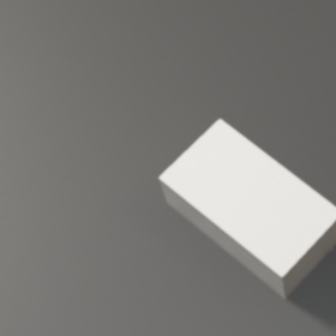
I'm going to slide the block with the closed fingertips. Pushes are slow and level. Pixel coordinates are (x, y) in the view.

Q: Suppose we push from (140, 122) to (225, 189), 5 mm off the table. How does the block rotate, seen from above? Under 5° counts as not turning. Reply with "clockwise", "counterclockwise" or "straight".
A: straight
